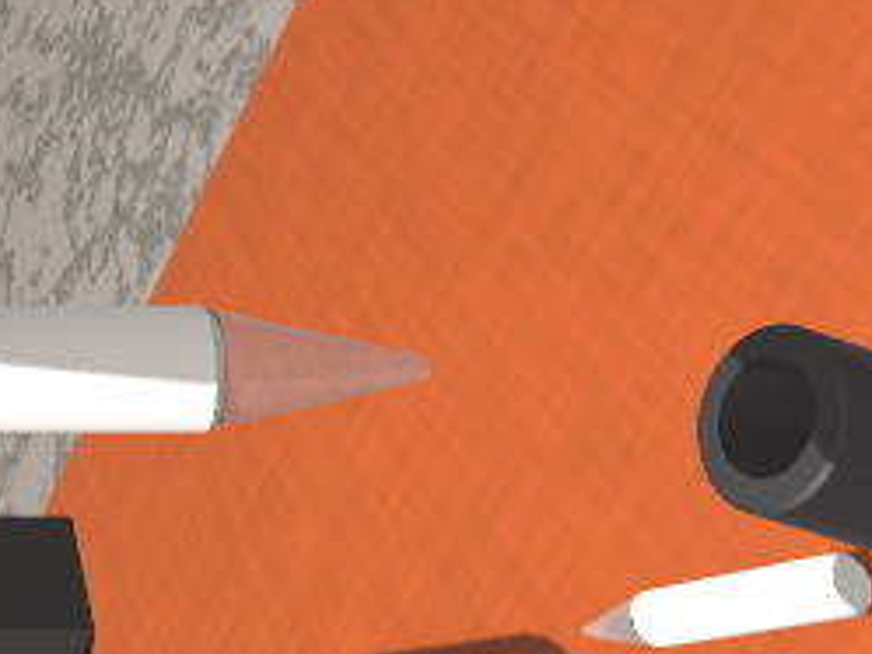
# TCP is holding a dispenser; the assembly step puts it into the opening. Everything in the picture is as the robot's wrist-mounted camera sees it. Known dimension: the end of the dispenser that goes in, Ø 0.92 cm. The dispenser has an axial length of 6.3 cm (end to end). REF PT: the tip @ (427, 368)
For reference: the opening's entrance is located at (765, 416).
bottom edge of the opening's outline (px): (748, 477)
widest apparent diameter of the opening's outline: 126 px
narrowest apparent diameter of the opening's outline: 95 px
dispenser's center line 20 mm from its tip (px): (179, 368)
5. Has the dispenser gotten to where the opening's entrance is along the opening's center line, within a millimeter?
no
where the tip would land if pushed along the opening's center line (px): (699, 452)
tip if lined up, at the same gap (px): (483, 328)
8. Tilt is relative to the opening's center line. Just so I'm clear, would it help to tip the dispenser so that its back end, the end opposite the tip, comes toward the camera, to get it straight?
Yes
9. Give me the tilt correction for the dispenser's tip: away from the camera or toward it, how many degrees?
Away from the camera, 11.6°
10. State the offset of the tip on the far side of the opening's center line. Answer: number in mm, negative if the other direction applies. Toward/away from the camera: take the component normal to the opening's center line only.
+5.9
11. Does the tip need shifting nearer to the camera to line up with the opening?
yes
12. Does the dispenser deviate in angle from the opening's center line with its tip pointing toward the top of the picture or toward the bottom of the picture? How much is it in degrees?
17.3° up
